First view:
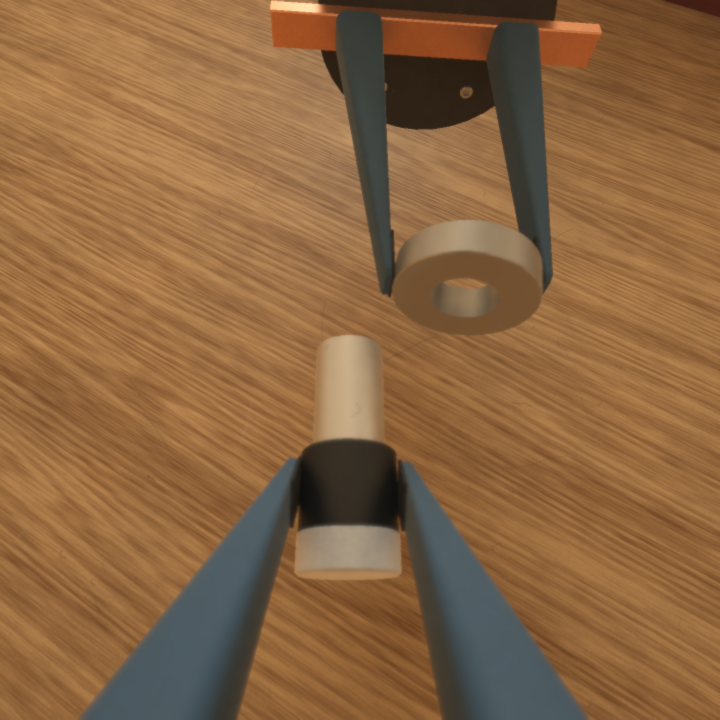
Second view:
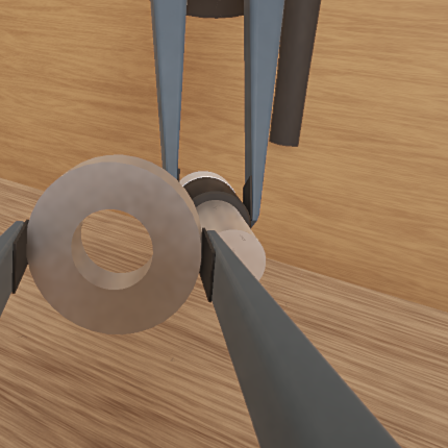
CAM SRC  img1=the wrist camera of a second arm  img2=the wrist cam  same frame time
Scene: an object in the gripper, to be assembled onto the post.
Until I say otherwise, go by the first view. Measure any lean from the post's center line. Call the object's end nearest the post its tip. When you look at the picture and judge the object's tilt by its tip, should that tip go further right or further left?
The tip should go further right.

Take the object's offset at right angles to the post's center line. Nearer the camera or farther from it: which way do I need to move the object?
Farther from it.

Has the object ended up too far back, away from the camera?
No

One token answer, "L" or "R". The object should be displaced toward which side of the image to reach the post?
L
